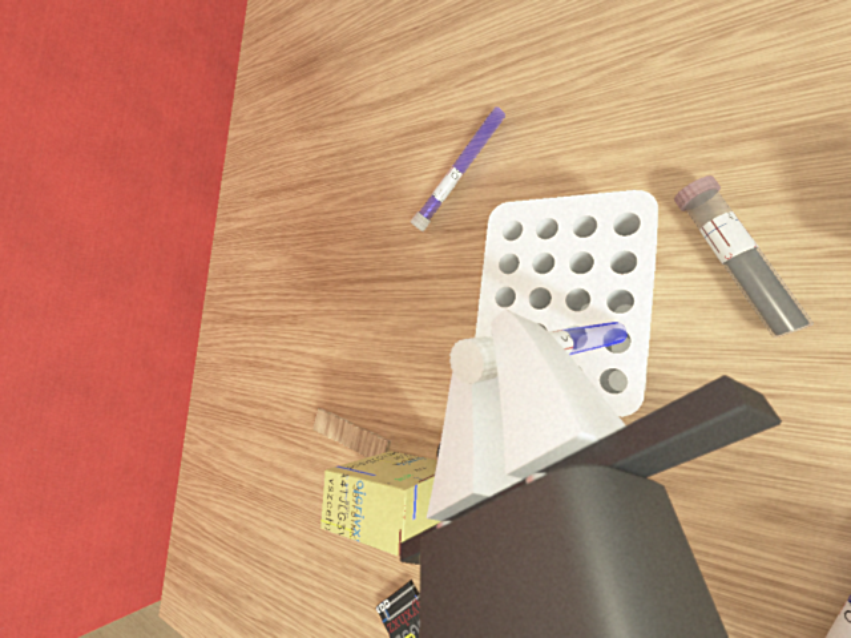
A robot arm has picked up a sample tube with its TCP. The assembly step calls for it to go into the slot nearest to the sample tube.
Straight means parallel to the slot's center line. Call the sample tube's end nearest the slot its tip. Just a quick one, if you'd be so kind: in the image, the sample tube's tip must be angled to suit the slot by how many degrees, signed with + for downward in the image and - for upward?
+9°

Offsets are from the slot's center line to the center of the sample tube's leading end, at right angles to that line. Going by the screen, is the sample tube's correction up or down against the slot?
The correction is down on the screen.

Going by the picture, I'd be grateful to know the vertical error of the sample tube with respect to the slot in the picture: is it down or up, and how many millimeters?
Up, 3.8 mm

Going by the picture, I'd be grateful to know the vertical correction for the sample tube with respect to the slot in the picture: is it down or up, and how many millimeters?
Down, 3.8 mm

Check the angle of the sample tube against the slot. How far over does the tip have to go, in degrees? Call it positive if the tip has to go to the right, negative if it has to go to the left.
-19°

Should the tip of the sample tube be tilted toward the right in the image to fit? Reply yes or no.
no
